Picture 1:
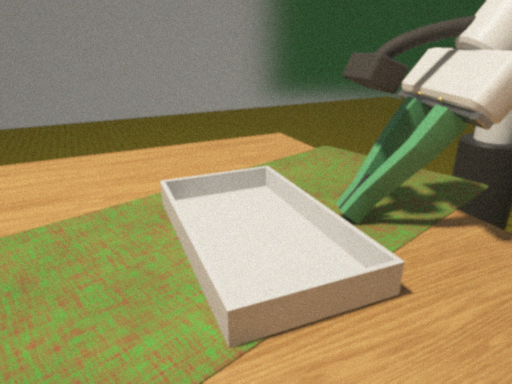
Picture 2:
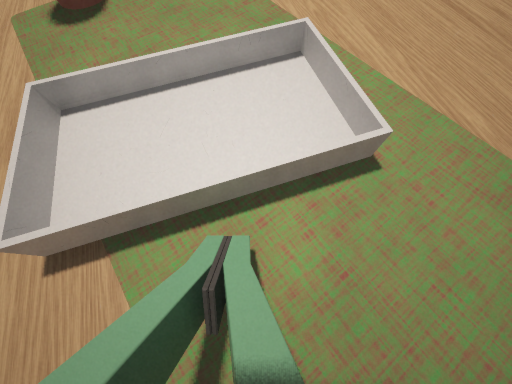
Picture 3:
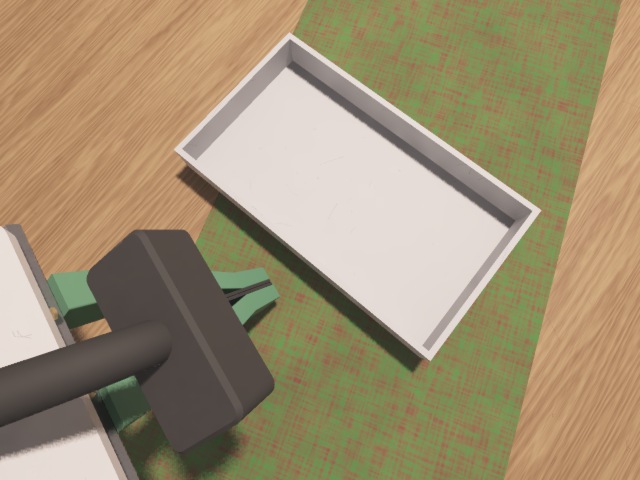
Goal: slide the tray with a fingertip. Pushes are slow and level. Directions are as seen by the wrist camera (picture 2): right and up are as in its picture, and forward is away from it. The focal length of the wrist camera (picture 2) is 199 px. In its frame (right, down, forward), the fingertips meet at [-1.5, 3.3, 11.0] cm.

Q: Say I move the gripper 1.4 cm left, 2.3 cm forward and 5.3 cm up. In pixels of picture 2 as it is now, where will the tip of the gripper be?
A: [213, 162]

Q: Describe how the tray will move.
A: It slides along with almost no turn.

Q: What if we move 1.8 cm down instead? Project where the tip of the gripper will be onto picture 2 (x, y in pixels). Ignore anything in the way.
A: [229, 284]
